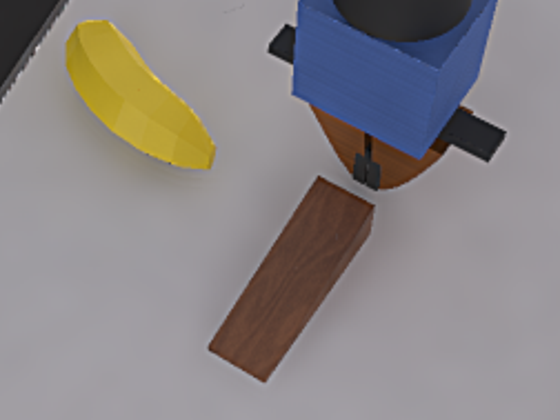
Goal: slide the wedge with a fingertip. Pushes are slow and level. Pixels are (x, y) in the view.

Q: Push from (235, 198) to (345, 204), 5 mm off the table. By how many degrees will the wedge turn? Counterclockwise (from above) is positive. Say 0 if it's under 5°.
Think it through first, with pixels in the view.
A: In the view, it goes mostly right.
The center of mass is at (305, 262).
The push's line passes above the center of mass.
Pushing right, above the center of mass, turns it clockwise.
Answer: -35
